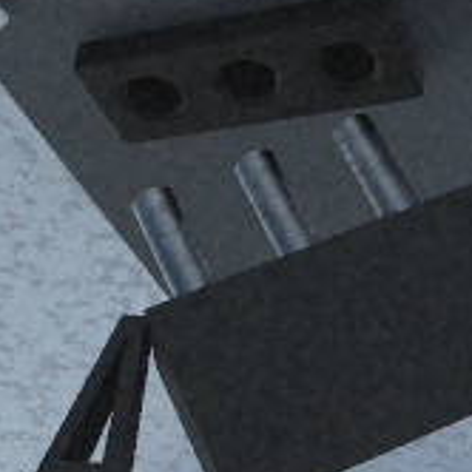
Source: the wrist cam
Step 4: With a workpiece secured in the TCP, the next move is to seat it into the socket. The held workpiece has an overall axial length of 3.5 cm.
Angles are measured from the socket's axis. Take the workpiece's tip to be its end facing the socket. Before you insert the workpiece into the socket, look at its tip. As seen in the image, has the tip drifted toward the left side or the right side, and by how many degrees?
The left side, 30 degrees
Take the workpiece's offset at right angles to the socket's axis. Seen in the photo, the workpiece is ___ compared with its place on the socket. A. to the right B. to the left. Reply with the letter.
A
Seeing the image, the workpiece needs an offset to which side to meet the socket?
The left
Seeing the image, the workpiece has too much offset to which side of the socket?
The right
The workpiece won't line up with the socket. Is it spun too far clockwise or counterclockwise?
It's spun 20° too far clockwise.
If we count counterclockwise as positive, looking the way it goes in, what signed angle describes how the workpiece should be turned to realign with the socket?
20°
